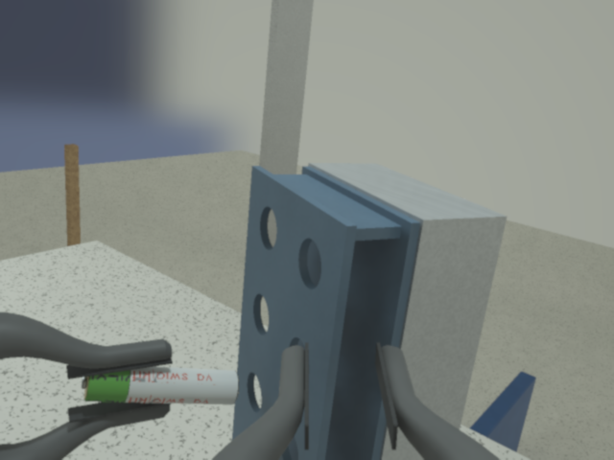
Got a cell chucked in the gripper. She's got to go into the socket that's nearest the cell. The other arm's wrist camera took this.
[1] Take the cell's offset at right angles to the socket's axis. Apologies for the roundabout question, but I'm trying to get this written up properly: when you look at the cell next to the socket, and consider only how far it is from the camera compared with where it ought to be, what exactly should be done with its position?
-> Move it farther from the camera

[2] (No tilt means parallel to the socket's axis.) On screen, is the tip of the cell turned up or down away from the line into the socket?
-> down

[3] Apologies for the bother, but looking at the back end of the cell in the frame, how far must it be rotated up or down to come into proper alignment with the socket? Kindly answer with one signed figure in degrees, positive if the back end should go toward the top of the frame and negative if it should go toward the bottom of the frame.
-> -11°

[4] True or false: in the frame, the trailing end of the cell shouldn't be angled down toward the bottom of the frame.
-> False

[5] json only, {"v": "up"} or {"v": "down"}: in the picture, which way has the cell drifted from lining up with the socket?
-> {"v": "up"}
